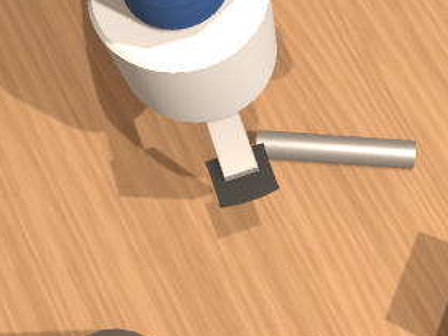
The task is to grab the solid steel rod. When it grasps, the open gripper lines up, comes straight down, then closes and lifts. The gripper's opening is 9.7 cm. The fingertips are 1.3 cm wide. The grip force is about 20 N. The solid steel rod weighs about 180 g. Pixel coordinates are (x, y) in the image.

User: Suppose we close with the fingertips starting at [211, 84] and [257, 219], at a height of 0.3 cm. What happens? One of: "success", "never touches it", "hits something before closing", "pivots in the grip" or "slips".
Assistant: never touches it
